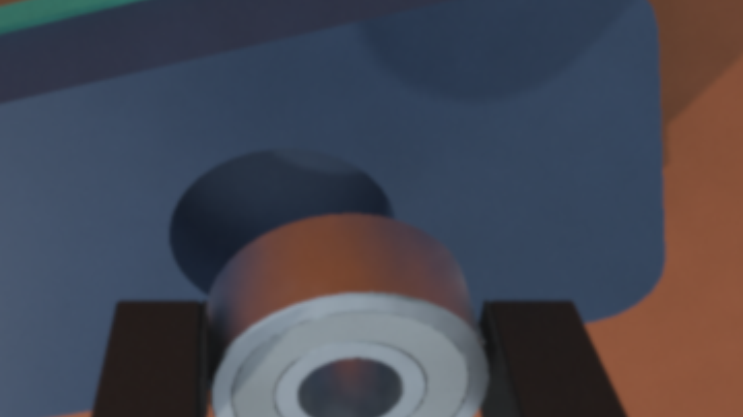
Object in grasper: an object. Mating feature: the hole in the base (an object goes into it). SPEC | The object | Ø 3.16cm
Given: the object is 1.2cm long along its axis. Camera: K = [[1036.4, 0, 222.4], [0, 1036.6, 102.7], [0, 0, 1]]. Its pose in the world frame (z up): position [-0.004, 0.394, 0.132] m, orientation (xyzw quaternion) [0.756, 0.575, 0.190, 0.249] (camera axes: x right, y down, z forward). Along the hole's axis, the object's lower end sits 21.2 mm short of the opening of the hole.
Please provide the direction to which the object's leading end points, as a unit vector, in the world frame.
[-0.01, -0.04, -1.00]
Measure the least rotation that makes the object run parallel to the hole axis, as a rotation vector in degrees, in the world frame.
[2, -1, 0]
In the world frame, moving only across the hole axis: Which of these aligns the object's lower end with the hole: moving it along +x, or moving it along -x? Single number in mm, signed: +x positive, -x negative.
6.4
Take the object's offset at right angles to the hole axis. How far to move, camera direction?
7.5 mm away from the camera.
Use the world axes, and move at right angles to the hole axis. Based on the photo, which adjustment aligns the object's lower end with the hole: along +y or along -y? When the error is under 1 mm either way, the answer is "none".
-y
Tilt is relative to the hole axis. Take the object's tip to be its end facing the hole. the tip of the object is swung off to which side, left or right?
left
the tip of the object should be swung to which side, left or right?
right
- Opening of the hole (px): (282, 236)
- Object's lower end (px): (336, 310)
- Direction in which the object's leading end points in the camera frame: [-0.04, -0.59, 0.80]
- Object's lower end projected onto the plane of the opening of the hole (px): (322, 194)
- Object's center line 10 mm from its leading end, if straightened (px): (344, 376)
